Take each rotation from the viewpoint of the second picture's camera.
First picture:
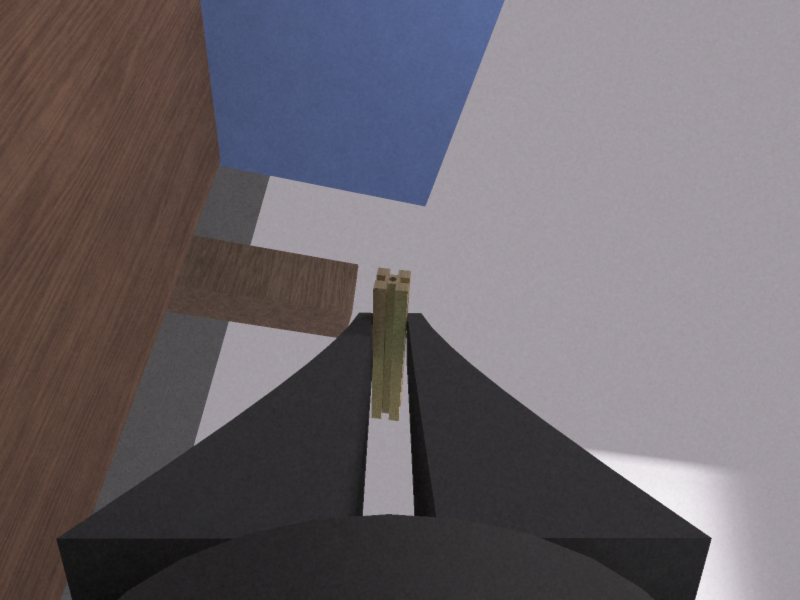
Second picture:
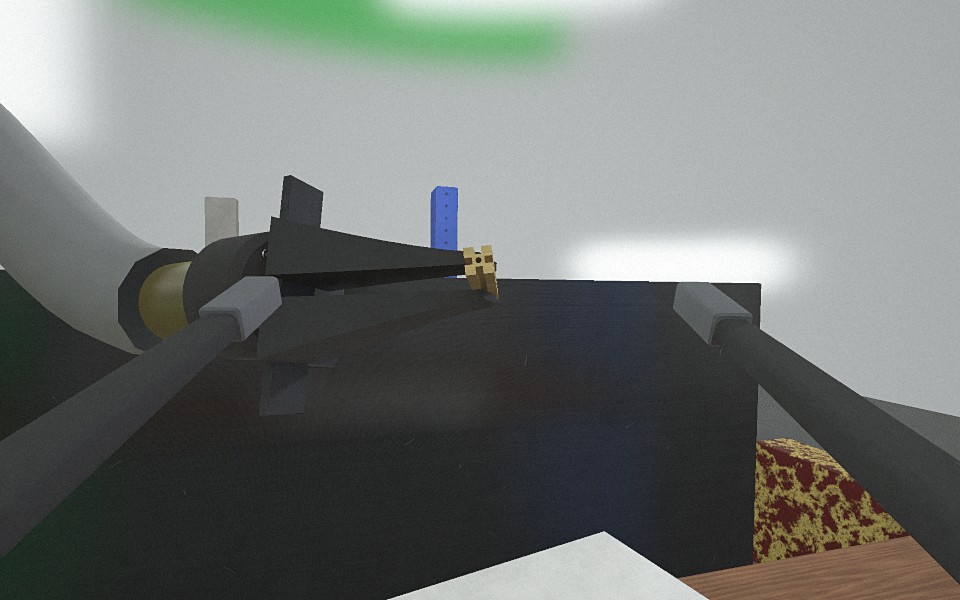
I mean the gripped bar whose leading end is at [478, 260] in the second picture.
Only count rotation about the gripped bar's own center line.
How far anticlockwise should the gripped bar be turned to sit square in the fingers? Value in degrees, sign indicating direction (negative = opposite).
-7
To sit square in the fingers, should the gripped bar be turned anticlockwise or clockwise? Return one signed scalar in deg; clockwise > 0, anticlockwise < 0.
7
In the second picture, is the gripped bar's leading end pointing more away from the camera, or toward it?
Toward
